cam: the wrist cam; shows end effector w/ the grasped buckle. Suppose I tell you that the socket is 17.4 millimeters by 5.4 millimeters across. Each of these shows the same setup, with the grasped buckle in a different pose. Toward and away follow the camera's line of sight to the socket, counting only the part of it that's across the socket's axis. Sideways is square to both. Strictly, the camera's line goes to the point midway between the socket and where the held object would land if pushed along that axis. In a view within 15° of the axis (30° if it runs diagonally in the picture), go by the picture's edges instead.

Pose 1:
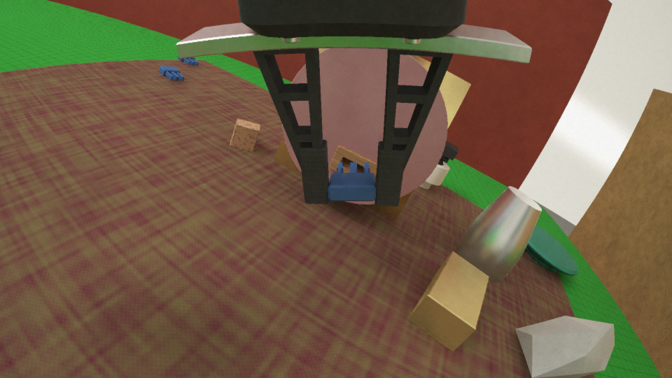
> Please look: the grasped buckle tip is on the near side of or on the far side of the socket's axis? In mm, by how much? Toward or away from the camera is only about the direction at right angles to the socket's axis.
near side, 6.1 mm

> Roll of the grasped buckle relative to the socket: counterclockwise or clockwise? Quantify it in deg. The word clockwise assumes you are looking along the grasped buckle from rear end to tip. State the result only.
counterclockwise, 25 degrees

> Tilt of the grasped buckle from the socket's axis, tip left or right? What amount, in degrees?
left, 8 degrees

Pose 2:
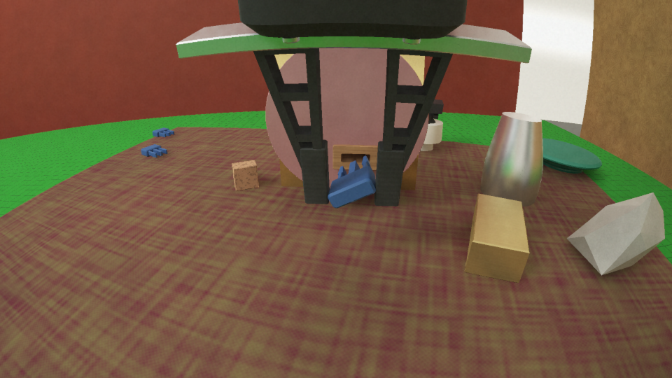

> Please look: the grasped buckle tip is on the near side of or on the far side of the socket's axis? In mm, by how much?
near side, 3.8 mm

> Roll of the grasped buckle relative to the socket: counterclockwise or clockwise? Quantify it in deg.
counterclockwise, 27 degrees

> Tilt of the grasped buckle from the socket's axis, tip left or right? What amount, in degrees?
right, 1 degree

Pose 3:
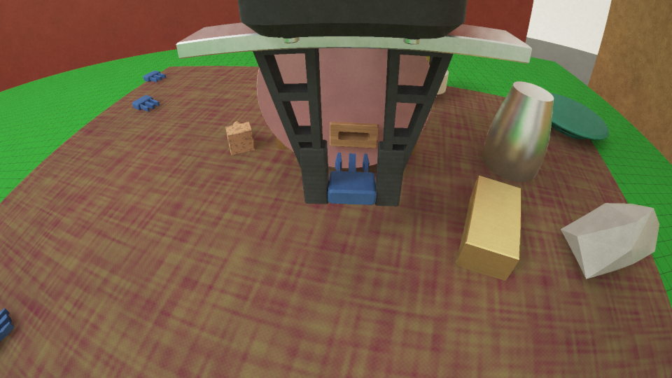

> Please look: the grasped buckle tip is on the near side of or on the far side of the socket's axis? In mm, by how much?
far side, 0.1 mm

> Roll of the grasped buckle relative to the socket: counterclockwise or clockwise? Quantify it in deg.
0 degrees

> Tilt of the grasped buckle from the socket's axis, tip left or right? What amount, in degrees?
left, 2 degrees

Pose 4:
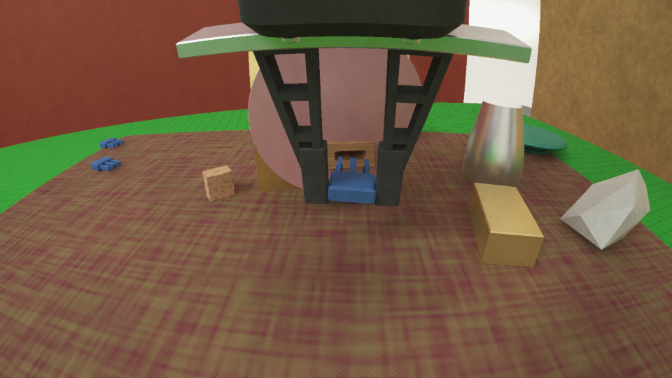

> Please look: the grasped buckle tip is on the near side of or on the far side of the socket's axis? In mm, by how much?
near side, 0.1 mm

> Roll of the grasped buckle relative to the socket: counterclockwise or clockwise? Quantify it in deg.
clockwise, 3 degrees

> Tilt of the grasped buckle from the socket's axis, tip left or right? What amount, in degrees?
right, 12 degrees

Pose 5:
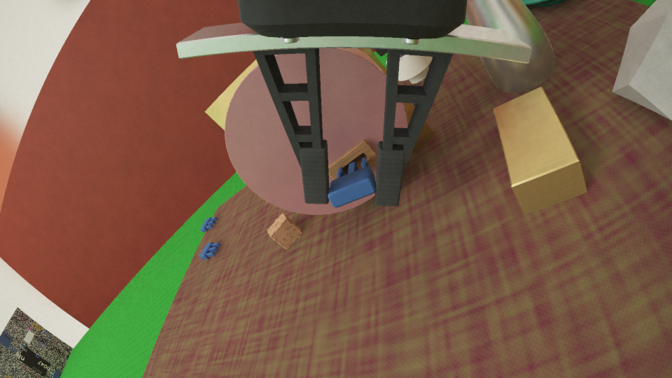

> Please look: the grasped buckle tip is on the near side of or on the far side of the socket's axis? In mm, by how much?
far side, 0.1 mm

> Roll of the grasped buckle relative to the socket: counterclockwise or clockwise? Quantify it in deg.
clockwise, 14 degrees

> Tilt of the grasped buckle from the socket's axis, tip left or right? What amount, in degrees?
right, 5 degrees

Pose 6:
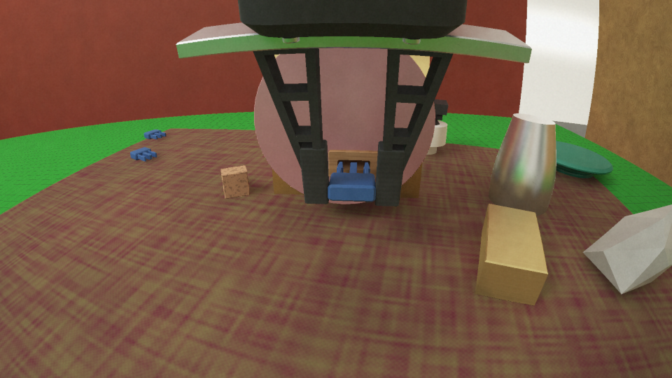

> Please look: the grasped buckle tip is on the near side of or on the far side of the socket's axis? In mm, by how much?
0.0 mm

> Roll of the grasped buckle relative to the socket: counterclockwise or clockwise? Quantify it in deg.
0 degrees

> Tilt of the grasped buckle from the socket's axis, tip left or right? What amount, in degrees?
0 degrees

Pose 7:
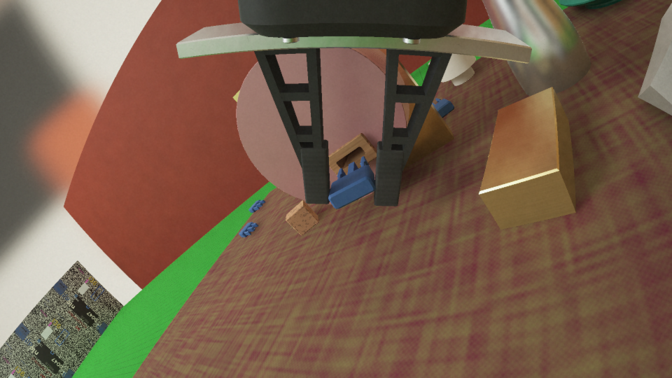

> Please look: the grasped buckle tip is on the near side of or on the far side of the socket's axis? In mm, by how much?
far side, 1.8 mm

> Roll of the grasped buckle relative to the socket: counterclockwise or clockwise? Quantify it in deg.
clockwise, 9 degrees

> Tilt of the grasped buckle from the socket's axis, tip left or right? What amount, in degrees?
left, 6 degrees

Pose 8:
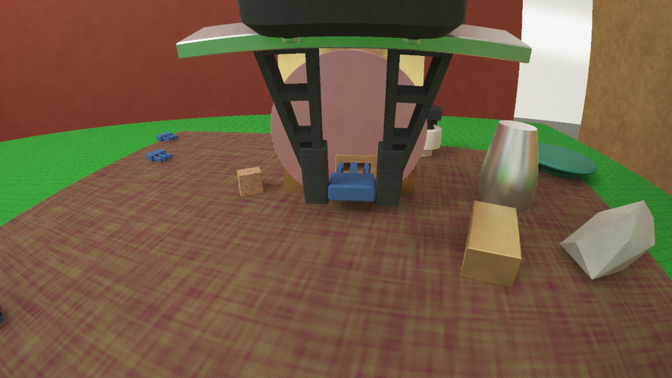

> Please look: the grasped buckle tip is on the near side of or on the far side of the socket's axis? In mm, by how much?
near side, 10.9 mm

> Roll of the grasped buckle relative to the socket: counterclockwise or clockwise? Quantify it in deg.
0 degrees

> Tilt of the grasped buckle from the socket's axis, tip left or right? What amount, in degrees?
0 degrees
